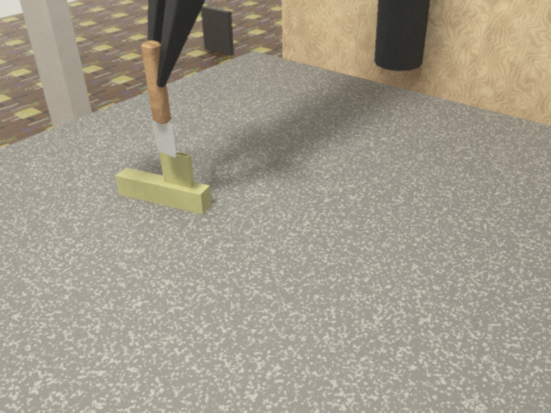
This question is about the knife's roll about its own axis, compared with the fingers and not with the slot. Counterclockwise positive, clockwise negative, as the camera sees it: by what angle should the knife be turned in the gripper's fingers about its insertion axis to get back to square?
-22°

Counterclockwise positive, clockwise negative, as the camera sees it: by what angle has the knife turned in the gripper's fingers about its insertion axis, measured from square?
22°

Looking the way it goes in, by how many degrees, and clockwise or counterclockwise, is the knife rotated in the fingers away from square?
It's rotated 22° counterclockwise away from square.

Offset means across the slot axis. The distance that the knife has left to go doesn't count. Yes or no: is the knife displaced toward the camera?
Yes

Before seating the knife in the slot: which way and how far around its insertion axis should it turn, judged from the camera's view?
counterclockwise 15°

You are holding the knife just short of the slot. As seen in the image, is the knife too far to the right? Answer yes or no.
No

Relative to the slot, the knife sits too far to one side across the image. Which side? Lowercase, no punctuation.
left

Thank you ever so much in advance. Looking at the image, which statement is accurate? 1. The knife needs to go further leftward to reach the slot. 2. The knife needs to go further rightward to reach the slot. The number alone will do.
2
